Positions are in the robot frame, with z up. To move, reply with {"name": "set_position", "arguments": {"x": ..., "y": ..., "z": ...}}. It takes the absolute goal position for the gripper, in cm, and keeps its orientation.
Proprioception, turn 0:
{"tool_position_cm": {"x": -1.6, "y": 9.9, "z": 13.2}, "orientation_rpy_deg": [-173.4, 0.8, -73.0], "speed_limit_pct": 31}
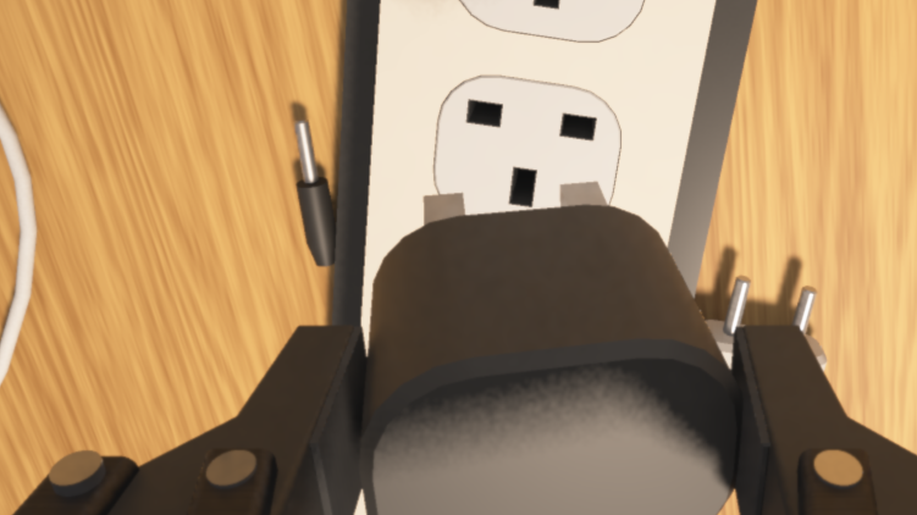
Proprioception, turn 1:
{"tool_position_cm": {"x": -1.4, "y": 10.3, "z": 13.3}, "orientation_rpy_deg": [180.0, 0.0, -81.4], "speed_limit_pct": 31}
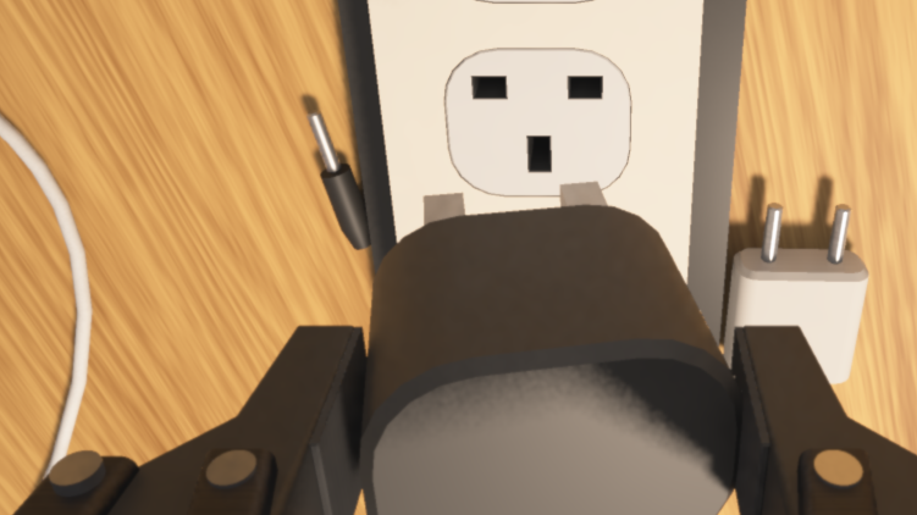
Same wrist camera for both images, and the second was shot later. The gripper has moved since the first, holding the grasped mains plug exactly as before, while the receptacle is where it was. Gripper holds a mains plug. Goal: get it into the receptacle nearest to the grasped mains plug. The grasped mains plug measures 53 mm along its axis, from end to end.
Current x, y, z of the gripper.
{"x": -1.4, "y": 10.3, "z": 13.3}

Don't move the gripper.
{"name": "set_position", "arguments": {"x": -1.4, "y": 10.3, "z": 13.3}}

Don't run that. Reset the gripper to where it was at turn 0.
{"name": "set_position", "arguments": {"x": -1.6, "y": 9.9, "z": 13.2}}
